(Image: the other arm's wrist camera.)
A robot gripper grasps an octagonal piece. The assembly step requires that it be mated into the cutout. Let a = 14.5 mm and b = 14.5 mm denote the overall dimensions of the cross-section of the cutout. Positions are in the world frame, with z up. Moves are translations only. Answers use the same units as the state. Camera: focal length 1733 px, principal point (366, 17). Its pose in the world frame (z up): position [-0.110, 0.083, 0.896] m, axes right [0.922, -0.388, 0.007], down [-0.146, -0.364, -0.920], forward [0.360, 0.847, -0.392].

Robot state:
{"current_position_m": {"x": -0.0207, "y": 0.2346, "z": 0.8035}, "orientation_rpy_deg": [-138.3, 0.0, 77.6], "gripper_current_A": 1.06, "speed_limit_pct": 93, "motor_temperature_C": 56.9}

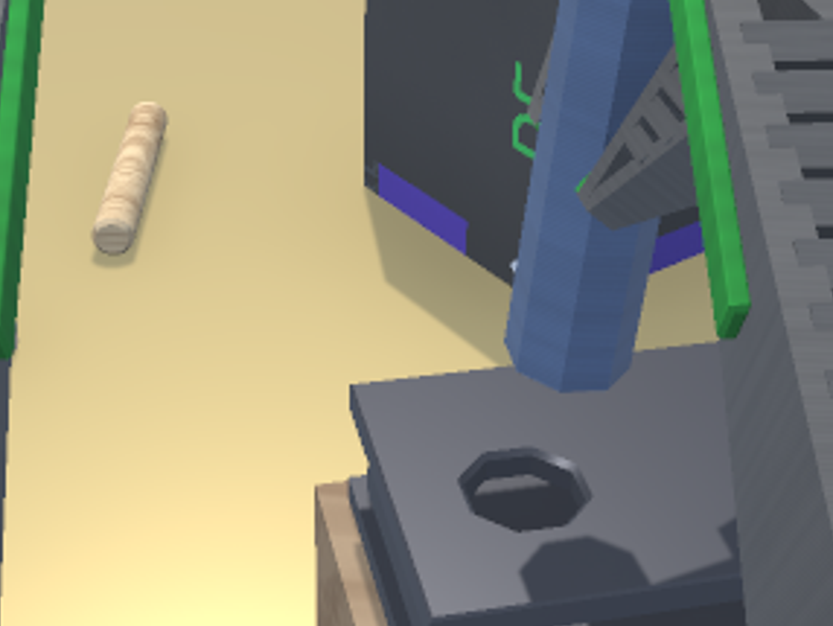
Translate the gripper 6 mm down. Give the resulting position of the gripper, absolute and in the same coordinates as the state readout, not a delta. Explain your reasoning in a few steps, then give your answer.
Now at {"x": -0.0207, "y": 0.2346, "z": 0.8035}
Move by {"x": 0.0000, "y": 0.0000, "z": -0.0060}
x: -0.0207 + 0.0000 = -0.0207
y: 0.2346 + 0.0000 = 0.2346
z: 0.8035 - 0.0060 = 0.7975
Answer: {"x": -0.0207, "y": 0.2346, "z": 0.7975}
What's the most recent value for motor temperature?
56.9 C
